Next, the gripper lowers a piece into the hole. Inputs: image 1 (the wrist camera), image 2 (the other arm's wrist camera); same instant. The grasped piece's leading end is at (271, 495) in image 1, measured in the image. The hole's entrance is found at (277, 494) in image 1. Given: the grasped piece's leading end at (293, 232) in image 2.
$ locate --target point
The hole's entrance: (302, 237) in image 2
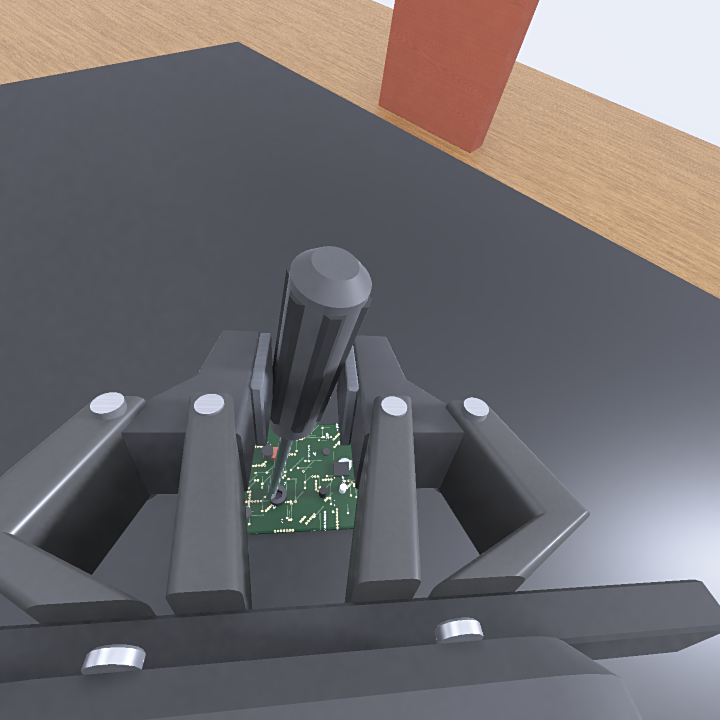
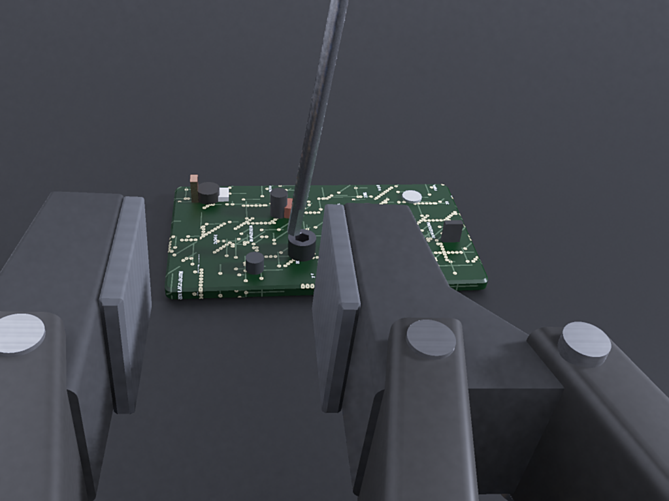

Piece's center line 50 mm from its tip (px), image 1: (281, 459)
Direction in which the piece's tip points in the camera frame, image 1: [-0.26, 0.55, 0.79]
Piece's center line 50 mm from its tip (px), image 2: (323, 79)
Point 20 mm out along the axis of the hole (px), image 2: (304, 182)
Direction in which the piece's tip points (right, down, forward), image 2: [-0.20, 0.79, 0.59]
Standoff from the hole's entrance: 2.4 mm
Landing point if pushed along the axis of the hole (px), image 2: (293, 239)
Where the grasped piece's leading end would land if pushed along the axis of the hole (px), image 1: (271, 496)
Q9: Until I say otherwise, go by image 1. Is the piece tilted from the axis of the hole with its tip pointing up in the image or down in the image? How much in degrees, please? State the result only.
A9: Down, 0.9°
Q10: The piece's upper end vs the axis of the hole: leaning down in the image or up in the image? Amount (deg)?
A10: Up, 0.9°
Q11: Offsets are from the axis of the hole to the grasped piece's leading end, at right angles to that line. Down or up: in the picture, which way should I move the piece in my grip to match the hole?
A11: up
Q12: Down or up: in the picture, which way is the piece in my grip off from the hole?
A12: down
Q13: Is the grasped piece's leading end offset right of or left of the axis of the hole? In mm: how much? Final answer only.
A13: Left, 2.8 mm
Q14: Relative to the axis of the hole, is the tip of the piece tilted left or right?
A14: Left
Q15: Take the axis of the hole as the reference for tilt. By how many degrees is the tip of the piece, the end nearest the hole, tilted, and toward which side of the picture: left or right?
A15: 7.5° to the left
